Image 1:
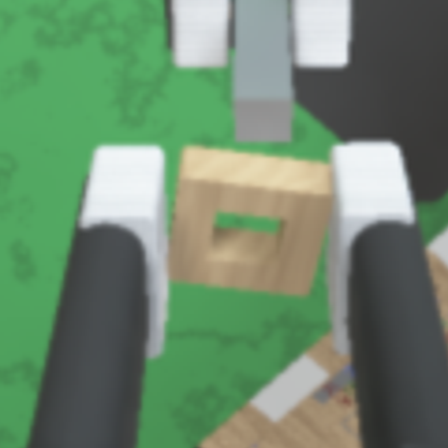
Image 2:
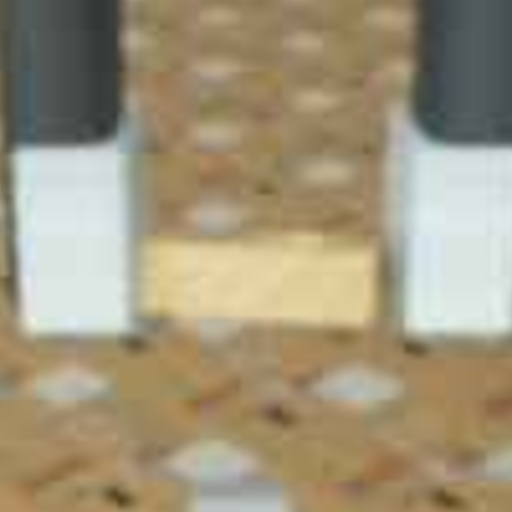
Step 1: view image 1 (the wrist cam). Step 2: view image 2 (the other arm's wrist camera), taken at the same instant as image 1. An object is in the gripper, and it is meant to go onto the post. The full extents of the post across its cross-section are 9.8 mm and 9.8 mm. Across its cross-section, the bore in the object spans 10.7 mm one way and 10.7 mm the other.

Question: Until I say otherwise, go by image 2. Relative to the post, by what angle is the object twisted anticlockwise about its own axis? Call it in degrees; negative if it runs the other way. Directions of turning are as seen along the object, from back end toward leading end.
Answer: -8

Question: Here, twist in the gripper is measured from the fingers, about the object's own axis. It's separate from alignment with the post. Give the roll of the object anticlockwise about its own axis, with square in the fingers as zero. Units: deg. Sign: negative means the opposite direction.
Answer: -8

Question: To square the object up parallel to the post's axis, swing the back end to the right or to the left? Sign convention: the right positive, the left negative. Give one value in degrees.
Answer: -2

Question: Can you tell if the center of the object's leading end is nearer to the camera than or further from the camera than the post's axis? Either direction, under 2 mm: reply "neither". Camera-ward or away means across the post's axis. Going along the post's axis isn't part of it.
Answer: neither

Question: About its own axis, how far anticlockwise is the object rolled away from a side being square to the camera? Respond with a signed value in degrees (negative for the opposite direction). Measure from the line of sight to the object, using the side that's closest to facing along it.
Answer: -7

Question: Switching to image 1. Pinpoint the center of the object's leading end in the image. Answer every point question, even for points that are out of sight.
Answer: [248, 206]

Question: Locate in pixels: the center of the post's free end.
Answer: [263, 120]

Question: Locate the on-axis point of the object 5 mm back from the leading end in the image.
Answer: [247, 230]

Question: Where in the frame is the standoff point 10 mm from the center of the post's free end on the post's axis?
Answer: [264, 163]

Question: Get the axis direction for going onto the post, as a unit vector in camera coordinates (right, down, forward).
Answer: [-0.02, -0.61, 0.79]

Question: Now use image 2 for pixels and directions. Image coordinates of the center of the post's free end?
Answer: [240, 488]

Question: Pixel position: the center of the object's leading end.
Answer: [266, 306]

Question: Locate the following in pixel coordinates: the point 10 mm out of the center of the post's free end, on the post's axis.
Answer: [240, 391]

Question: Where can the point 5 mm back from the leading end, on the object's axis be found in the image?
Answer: [268, 256]

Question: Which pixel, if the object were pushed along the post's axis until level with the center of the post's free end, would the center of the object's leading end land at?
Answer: [266, 486]

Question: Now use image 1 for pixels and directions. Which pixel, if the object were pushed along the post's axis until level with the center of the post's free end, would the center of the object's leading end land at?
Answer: [247, 124]
